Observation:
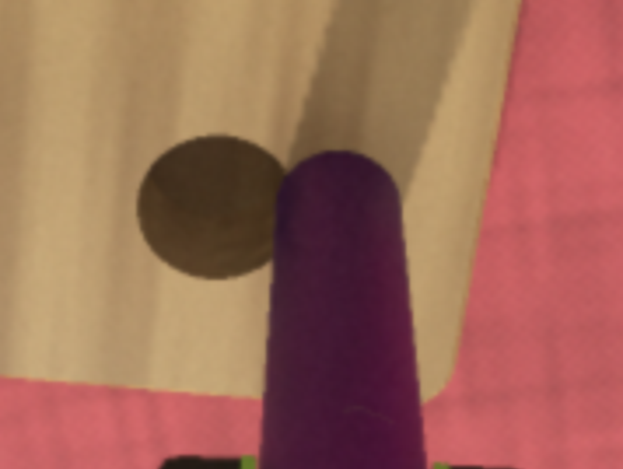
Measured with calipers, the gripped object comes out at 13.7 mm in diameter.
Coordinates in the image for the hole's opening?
[217, 208]

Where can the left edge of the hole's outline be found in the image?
[136, 214]

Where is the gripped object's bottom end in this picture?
[338, 207]

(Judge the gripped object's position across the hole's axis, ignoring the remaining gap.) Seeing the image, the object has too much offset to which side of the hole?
The right

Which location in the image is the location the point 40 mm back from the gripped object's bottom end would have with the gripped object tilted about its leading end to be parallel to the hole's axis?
[369, 409]

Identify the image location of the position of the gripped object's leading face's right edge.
[401, 204]

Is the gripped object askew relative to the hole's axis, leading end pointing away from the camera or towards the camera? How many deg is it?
away, 1°

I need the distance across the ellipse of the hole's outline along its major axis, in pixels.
161 px

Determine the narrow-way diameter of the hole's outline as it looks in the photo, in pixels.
144 px

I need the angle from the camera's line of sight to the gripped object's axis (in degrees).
25°

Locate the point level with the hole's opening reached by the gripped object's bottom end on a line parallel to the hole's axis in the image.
[338, 205]

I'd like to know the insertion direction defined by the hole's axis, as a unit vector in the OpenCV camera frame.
[-0.03, -0.36, 0.93]

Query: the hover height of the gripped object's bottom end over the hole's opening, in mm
0.6 mm

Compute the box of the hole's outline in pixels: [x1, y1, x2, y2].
[136, 134, 297, 279]

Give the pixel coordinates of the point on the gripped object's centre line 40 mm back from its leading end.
[341, 405]

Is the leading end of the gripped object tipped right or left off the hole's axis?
right
